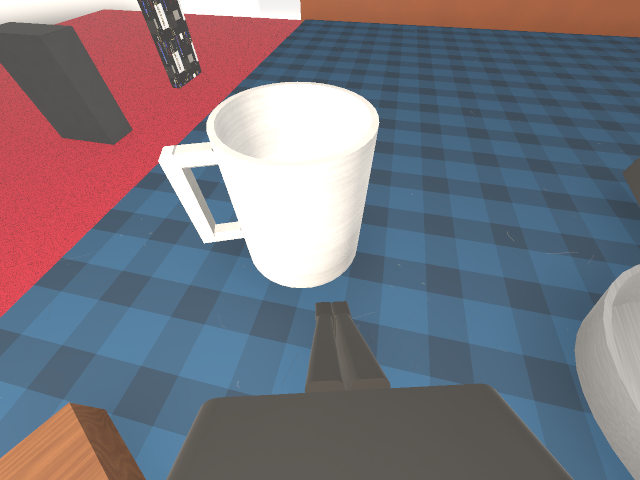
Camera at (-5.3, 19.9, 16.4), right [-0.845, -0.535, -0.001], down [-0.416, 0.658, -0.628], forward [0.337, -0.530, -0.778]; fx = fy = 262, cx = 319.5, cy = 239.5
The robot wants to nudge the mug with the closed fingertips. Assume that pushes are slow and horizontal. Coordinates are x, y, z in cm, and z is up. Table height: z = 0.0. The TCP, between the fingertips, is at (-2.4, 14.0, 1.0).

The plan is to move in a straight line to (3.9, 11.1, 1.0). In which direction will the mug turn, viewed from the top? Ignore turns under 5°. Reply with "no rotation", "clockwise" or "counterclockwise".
clockwise

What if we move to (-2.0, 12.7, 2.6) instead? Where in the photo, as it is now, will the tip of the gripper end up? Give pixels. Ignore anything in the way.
(339, 282)
